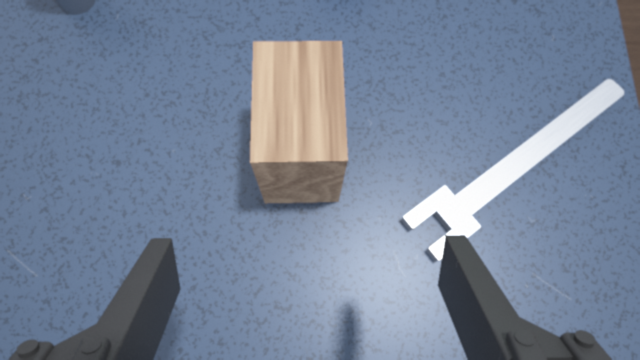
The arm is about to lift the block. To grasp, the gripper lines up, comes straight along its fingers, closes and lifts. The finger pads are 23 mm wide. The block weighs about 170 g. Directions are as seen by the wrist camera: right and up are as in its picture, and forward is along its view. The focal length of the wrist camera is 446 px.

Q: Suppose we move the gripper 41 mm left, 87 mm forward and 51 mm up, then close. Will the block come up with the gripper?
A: No

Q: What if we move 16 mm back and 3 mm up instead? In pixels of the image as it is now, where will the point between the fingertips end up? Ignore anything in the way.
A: [308, 263]

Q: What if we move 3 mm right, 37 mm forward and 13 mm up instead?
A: [319, 217]

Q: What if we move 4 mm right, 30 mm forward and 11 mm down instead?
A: [319, 276]

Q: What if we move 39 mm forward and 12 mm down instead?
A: [311, 272]
